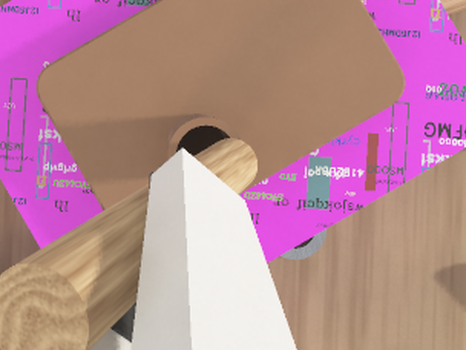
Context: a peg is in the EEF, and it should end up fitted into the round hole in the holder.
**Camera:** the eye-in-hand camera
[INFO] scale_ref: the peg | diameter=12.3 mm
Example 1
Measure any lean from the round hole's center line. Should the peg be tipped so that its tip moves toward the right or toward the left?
Its tip should move toward the left.
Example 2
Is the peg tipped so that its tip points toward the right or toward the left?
Its tip points toward the right.
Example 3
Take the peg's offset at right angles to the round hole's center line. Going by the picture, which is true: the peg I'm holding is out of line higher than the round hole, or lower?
lower
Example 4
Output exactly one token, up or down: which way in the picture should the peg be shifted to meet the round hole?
up
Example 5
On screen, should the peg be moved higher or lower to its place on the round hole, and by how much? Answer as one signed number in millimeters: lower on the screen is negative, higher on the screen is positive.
+1.8 mm
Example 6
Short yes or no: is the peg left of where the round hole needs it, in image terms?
No
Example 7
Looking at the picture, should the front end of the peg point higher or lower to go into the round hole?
lower
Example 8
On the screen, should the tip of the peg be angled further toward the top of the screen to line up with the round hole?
No
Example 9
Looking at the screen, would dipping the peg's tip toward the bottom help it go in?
Yes
